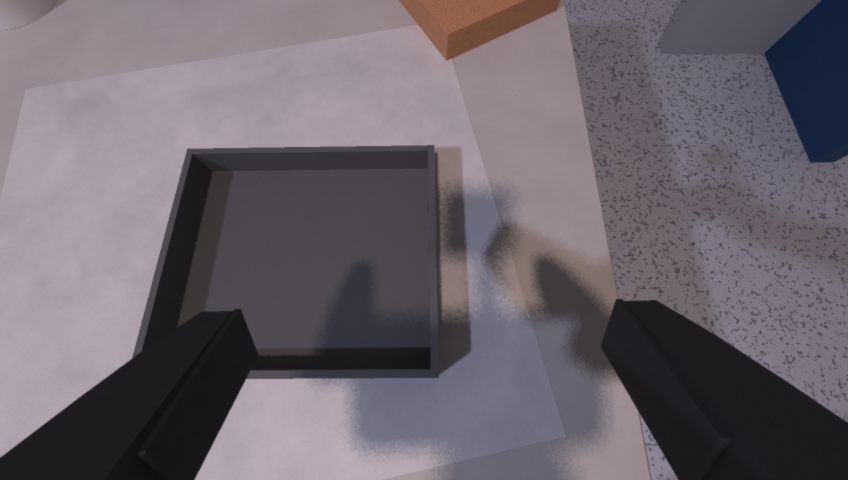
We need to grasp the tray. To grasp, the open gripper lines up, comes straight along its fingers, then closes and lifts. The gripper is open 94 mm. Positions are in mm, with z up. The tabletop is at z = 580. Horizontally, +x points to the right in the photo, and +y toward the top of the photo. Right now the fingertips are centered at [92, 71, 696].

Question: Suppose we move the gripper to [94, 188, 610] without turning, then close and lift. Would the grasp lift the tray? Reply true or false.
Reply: false
